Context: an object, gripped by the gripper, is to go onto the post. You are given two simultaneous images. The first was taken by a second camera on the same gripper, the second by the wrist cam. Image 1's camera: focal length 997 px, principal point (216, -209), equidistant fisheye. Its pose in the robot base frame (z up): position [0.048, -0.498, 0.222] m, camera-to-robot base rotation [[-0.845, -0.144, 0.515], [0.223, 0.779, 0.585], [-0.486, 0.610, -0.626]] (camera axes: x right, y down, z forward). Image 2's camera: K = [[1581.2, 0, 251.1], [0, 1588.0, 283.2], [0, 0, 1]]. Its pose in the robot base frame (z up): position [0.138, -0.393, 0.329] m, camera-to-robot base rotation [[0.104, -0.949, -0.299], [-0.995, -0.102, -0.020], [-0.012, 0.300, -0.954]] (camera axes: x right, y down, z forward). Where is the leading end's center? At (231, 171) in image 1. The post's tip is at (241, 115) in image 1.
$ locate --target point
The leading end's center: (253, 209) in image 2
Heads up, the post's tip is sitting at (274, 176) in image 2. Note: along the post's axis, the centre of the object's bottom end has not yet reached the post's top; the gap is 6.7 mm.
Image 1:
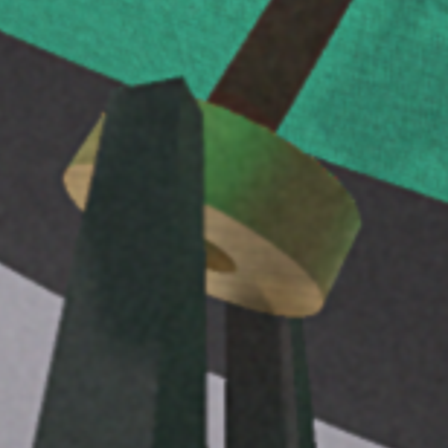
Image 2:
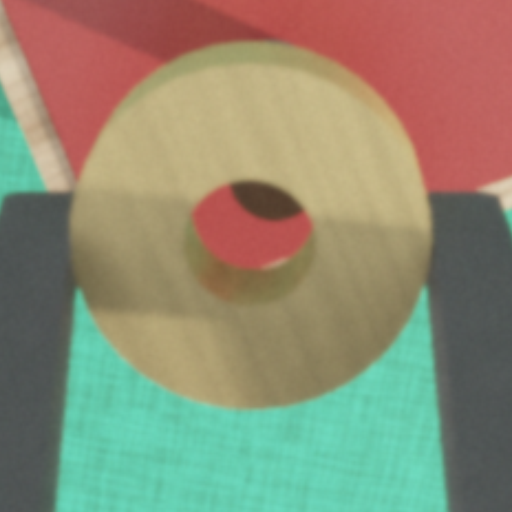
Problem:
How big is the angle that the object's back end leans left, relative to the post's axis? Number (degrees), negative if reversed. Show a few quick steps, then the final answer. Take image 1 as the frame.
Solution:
Leading end at (231, 171)
10 mm back along its center line: (193, 240)
If it were straight, that would be at (190, 238)
The difference has a component of 3.3 px right
At about 8.61 px/mm, that's 3.3 / 8.61 = 0.4 mm
Its back end leans asin(0.4 / 10) = 2° that way, so its leading end points left
Final answer: -2
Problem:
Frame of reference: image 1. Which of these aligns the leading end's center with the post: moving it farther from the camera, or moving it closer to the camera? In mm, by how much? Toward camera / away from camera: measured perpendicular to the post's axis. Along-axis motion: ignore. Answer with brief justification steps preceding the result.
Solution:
Image 1: leading end at (231, 171), post at (241, 115)
Image 2: leading end at (253, 209), post at (274, 176)
Let g be the gap along the axis, d the offset away from image 1's camera, and s the offset to the right in image 1
s ≈ 2.6 mm
In image 1 it looks 6.5 mm out along the axis: 0.91 g + 0.41 d = 6.5
In image 2 it looks -2.1 mm across the axis (right is positive): -0.83 d - 0.55 s = -2.1
Solving: g = 6.8 mm, d = 0.8 mm
Final answer: 0.8 mm closer
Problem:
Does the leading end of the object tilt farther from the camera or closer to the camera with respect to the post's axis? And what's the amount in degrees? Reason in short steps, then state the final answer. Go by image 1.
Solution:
If it were straight, the object would be seen about 69° from end-on
It's seen about 69° from end-on
Its back end leans 69 - 69 = 0°
Final answer: 0°
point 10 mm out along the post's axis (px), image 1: (200, 180)
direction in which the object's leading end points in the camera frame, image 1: [0.45, -0.63, 0.63]
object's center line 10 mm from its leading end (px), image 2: (250, 240)
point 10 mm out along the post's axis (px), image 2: (275, 200)
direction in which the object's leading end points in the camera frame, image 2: [0.03, -0.33, 0.94]
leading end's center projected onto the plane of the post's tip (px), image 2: (254, 192)
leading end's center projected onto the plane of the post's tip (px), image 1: (258, 128)
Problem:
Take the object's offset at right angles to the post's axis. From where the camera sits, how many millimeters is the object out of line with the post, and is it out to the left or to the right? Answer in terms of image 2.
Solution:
2.1 mm, to the left
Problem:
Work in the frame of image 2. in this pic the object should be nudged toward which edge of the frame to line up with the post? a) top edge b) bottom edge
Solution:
a
